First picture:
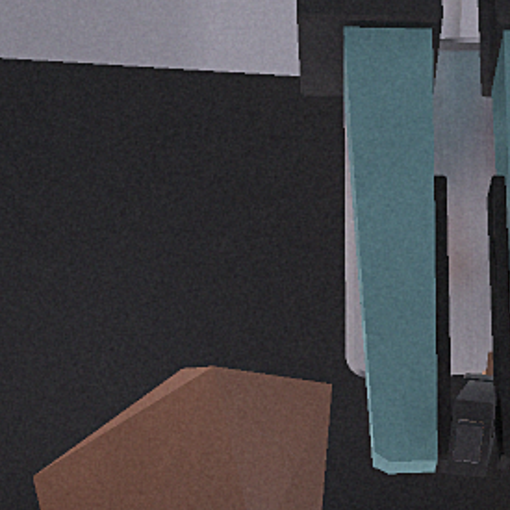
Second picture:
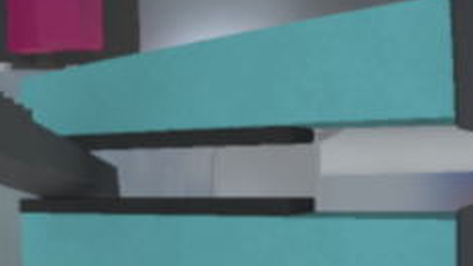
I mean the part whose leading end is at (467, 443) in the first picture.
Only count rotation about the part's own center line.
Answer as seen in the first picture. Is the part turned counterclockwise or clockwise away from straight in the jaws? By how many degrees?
clockwise, 7°
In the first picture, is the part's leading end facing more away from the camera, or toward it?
toward
